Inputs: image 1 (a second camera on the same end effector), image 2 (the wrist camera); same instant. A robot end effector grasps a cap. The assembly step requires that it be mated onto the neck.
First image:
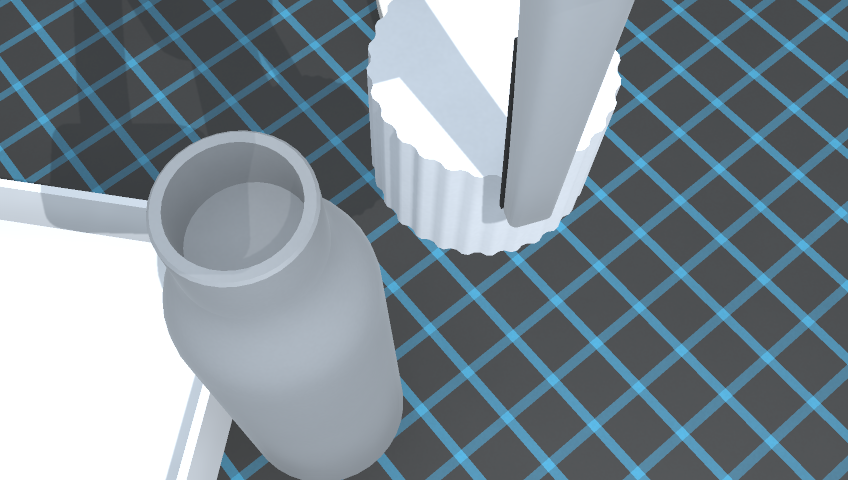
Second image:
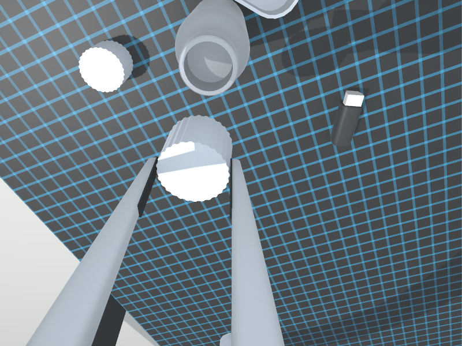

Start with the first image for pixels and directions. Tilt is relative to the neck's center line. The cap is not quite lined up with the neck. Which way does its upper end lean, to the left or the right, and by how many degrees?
To the right, 3°
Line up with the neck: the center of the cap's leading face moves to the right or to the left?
Left
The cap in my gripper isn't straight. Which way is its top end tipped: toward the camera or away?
Toward the camera.
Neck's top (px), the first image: [232, 204]
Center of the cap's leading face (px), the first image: [479, 156]
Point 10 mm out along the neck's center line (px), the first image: [219, 176]
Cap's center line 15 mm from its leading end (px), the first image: [486, 111]
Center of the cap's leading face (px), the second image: [200, 144]
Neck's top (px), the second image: [208, 67]
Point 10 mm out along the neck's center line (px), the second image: [207, 72]
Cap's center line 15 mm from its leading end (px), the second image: [196, 158]
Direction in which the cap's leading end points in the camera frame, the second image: [0.06, -0.58, 0.82]
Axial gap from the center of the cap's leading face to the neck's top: 3 mm
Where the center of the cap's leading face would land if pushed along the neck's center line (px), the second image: [200, 142]
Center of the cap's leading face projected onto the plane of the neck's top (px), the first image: [478, 163]
